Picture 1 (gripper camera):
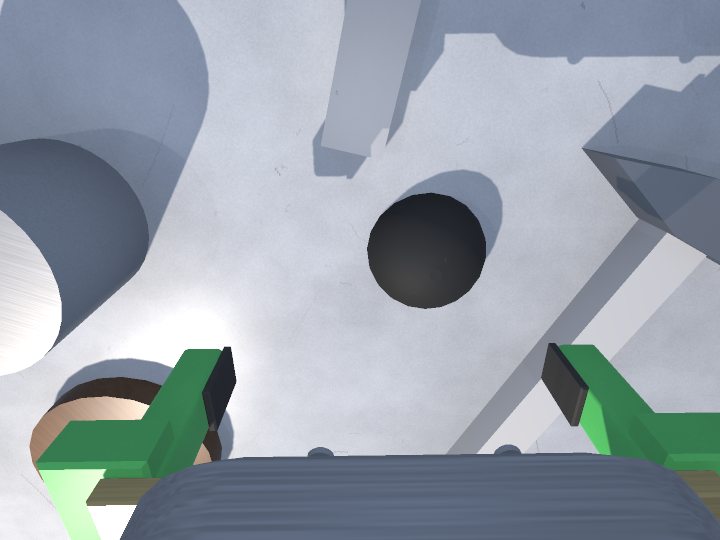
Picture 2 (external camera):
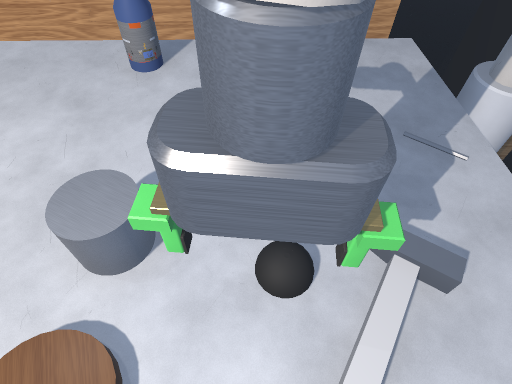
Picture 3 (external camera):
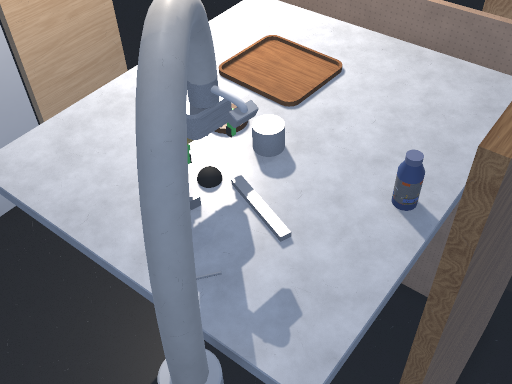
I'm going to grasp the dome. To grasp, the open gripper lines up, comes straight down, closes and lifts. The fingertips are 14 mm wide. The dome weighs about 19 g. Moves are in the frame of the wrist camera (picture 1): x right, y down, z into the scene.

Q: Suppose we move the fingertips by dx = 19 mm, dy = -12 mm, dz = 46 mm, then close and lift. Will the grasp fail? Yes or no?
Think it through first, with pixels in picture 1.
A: Open fingertips: [310, 312] and [540, 309]
Their height above the table: 11 mm
Way in: clear.
The fingers overlap it by 8 mm from their tips.
They meet a corner or a slope.
That's too steep for friction to hold.
Answer: Yes

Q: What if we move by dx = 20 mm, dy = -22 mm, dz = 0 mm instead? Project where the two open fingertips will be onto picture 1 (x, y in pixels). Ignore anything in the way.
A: [298, 293] and [607, 290]

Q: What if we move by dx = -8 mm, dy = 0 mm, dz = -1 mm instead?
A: [207, 364] and [519, 360]

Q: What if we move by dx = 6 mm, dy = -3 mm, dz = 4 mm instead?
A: [254, 352] and [555, 349]

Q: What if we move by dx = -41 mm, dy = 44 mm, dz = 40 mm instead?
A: [164, 449] and [402, 445]
